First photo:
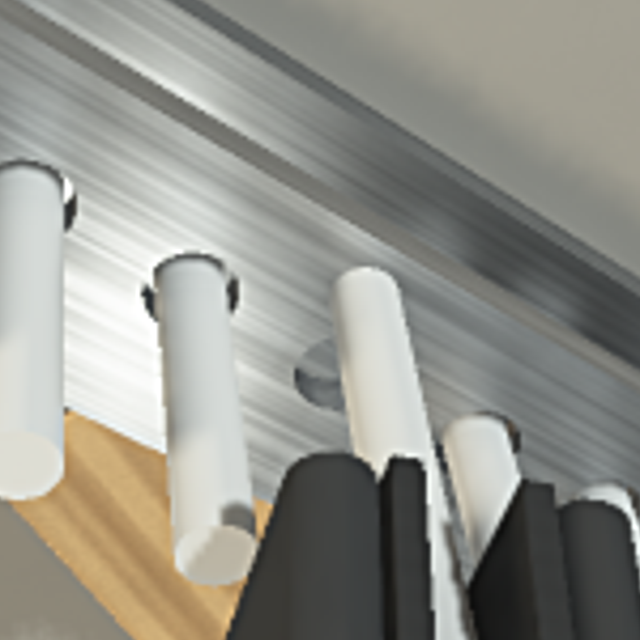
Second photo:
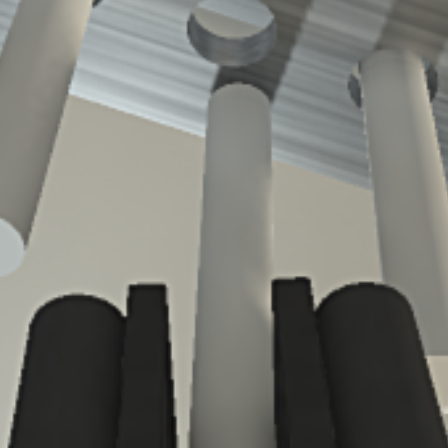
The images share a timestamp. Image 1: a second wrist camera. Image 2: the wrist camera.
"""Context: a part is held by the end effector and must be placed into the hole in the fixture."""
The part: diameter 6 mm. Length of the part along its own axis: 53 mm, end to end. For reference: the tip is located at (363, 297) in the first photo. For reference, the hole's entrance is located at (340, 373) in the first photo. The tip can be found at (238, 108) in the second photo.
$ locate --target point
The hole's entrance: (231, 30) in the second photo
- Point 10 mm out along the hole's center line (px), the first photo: (355, 446)
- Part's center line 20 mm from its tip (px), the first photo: (393, 446)
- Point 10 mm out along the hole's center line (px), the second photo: (227, 100)
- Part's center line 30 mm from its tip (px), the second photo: (234, 386)
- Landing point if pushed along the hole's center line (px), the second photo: (239, 105)
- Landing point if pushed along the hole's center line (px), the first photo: (362, 293)
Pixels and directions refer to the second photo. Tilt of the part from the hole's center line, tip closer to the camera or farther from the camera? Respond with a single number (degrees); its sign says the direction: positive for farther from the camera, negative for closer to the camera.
0
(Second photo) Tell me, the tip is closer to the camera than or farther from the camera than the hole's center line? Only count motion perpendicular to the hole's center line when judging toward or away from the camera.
Farther
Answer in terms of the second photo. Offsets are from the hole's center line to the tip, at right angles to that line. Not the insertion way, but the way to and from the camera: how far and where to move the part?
8.5 mm closer to the camera
